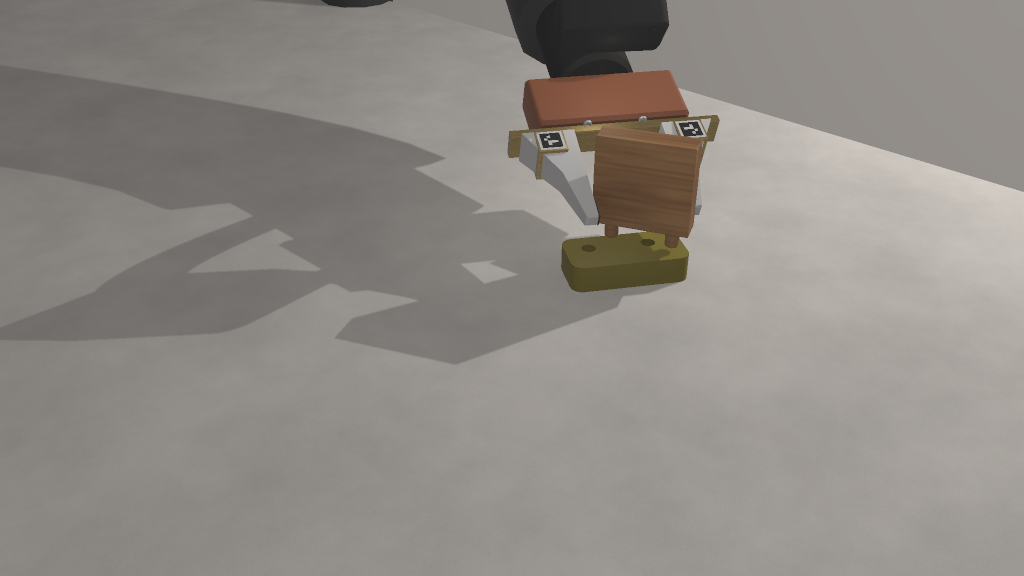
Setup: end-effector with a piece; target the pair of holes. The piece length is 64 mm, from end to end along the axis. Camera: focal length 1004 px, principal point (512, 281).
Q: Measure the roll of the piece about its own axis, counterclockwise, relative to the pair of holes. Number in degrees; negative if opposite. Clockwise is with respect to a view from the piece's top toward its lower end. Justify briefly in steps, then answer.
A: Across its lower end, its midline runs from (604, 233) to (678, 246)
Matched to the pair of holes, that would run from (604, 243) to (676, 236)
So it's rolled about 31° clockwise
Answer: -31
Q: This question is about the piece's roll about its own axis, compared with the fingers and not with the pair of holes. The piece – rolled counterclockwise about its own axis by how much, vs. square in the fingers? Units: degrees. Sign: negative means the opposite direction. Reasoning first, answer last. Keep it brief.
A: Across its lower end, its midline runs from (604, 233) to (678, 246)
Square in the fingers, that would run from (604, 243) to (676, 236)
So it's rolled about 31° clockwise
Answer: -31
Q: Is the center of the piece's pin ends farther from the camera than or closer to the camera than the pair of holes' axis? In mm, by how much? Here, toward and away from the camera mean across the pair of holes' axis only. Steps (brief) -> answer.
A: Lower end at (641, 240), pair of holes at (618, 245)
Gap along the axis ≈ 3.1 mm
Pushed straight in, it lands at (640, 244)
Its miss has a component of 1.9 px farther from the camera
Scale that way ≈ 0.85 px/mm
Offset = 1.9 / 0.85 = 2.2 mm
Answer: 2.2 mm farther
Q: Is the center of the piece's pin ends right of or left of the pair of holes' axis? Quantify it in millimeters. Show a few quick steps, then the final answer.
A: Lower end at (641, 240), pair of holes at (618, 245)
Gap along the axis ≈ 3.1 mm
Pushed straight in, it lands at (640, 244)
Its miss has a component of 22.1 px right
Scale that way ≈ 1.75 px/mm
Offset = 22.1 / 1.75 = 12.6 mm
Answer: 12.6 mm right
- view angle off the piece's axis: 61°
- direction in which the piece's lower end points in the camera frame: [0.00, 0.85, 0.52]
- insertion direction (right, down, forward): [0.00, 0.85, 0.52]
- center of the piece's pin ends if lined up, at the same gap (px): (618, 240)
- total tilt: 0°
